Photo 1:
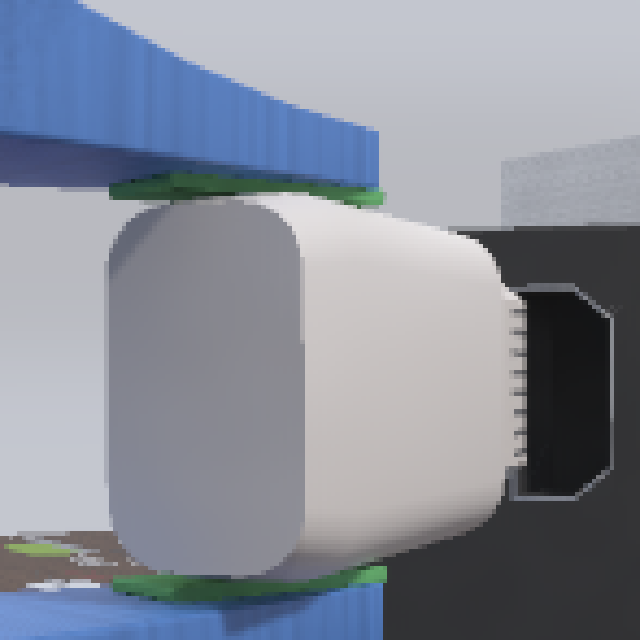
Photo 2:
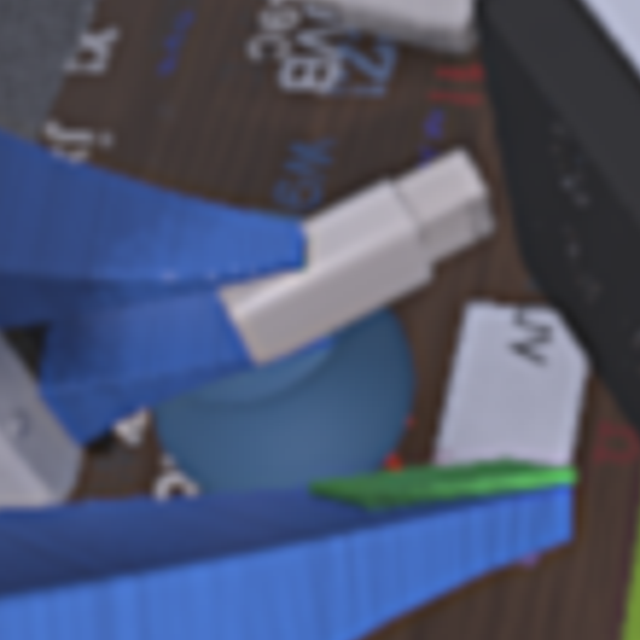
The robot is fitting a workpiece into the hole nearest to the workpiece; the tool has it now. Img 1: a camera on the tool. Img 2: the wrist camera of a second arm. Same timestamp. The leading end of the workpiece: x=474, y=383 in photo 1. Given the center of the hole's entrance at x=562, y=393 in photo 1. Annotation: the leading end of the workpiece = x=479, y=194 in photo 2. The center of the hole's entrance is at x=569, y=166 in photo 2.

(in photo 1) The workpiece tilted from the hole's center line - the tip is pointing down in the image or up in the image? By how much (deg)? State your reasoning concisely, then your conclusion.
Tip at x=474, y=383
30 mm back along its center line: x=338, y=386
If it were straight, that would be at x=338, y=383
The difference has a component of 2.3 px down in the image
At about 16.14 px/mm, that's 2.3 / 16.14 = 0.1 mm
Its back end leans asin(0.1 / 30) = 0° that way
Final answer: 0°
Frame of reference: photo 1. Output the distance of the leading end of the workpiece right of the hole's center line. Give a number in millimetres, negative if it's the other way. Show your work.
Tip at x=474, y=383, hole at x=562, y=393
Gap along the axis ≈ 17.1 mm
Pushed straight in, it lands at x=529, y=382
Its miss has a component of 33.2 px left
Scale that way ≈ 11.02 px/mm
Offset = 33.2 / 11.02 = 3.0 mm
Final answer: -3.0
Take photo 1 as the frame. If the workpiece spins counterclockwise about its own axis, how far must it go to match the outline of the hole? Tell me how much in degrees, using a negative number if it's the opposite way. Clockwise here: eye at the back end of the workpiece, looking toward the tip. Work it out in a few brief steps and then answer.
Across its tip, its midline runs from x=473, y=269 to x=476, y=497
Matched to the hole, that would run from x=474, y=269 to x=476, y=497
So it's rolled about 0°
Final answer: 0
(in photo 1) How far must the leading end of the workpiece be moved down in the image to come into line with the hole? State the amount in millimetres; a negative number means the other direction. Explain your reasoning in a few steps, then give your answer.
Tip at x=474, y=383, hole at x=562, y=393
Gap along the axis ≈ 17.1 mm
Pushed straight in, it lands at x=529, y=382
Its miss has a component of 10.2 px up in the image
Scale that way ≈ 11.36 px/mm
Offset = 10.2 / 11.36 = 0.9 mm
Final answer: 0.9
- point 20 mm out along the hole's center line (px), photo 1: x=501, y=394
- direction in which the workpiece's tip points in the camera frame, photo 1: [0.26, 0.02, 0.97]
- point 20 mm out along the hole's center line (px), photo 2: x=473, y=216
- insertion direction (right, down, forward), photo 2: [0.85, -0.45, 0.29]
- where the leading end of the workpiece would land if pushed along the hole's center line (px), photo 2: x=560, y=152
